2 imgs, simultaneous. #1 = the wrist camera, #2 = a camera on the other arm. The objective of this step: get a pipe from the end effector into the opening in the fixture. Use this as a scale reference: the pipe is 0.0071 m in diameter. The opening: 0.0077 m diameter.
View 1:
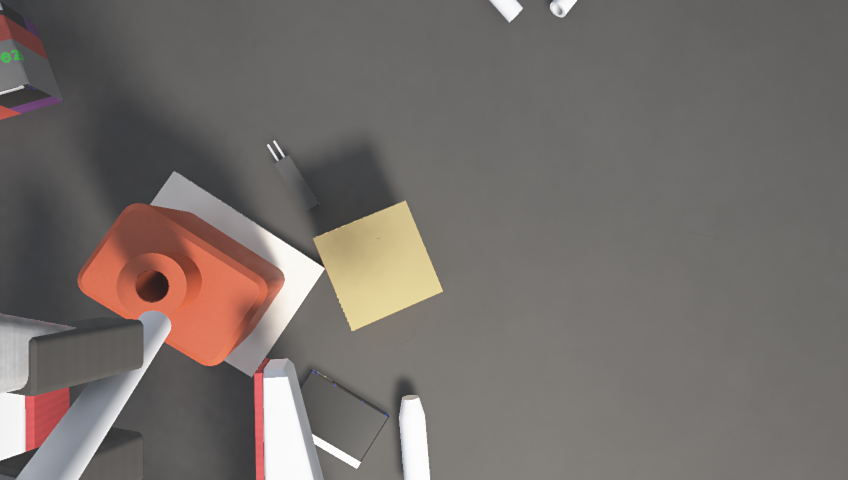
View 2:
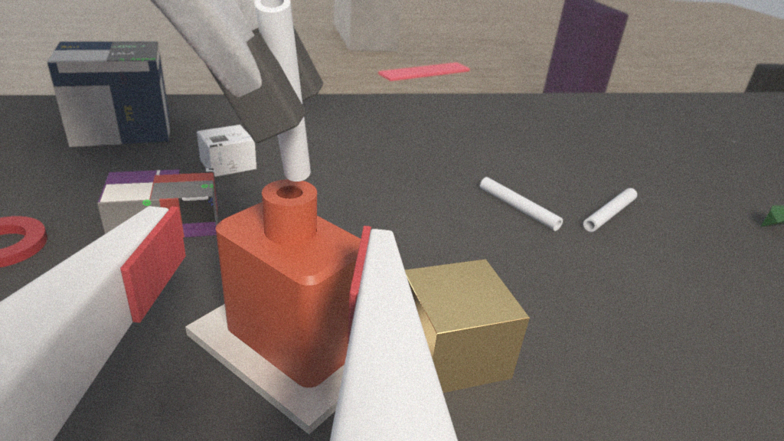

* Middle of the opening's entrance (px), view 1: (151, 286)
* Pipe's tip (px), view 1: (154, 324)
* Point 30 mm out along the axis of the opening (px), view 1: (94, 299)
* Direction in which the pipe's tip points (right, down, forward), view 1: [-0.13, -0.35, 0.93]
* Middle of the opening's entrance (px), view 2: (289, 192)
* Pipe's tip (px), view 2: (297, 171)
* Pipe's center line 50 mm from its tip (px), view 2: (272, 2)
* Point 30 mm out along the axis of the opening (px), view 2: (286, 94)
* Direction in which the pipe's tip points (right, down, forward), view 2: [-0.04, 0.60, 0.80]
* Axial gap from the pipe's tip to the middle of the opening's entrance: 11.2 mm
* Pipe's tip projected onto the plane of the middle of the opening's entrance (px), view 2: (298, 206)
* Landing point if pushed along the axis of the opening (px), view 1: (170, 317)
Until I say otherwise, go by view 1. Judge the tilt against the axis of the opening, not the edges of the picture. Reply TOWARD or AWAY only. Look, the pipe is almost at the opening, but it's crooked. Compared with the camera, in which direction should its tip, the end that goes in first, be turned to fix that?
AWAY
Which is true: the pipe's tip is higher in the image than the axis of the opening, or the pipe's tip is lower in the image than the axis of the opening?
Lower
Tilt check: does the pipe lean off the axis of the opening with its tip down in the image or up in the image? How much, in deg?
Up, 19°
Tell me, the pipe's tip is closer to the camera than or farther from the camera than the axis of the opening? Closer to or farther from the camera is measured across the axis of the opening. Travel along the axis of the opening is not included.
Closer
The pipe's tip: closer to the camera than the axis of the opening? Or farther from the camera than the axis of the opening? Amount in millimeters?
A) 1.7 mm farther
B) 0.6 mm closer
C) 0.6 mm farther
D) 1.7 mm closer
D
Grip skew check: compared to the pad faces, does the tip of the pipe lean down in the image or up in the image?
Up
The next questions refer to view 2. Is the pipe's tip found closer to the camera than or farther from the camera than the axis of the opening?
Closer
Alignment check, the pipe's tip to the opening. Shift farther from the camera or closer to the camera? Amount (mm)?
Farther, 8.6 mm
